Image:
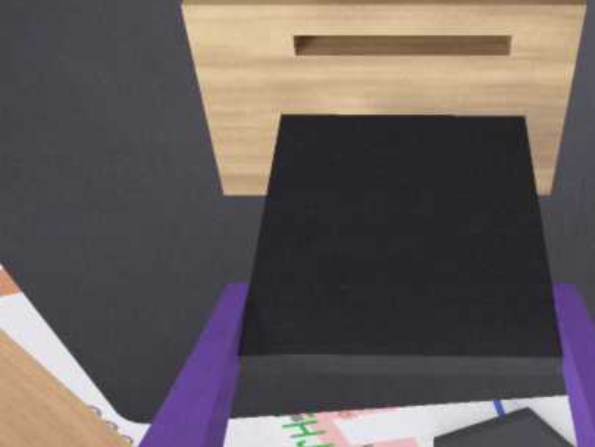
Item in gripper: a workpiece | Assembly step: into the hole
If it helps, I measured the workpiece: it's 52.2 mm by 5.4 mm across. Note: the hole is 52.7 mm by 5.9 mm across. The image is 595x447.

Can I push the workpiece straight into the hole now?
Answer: Yes. It's lined up and straight, so push it straight in.
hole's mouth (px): [402, 45]
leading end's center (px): [402, 123]
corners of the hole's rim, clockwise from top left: [292, 35], [512, 35], [509, 55], [295, 55]
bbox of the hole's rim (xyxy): [292, 35, 512, 55]
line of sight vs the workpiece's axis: 41°
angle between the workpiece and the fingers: 12°
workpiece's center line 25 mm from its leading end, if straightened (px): [403, 207]
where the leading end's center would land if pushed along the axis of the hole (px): [402, 46]
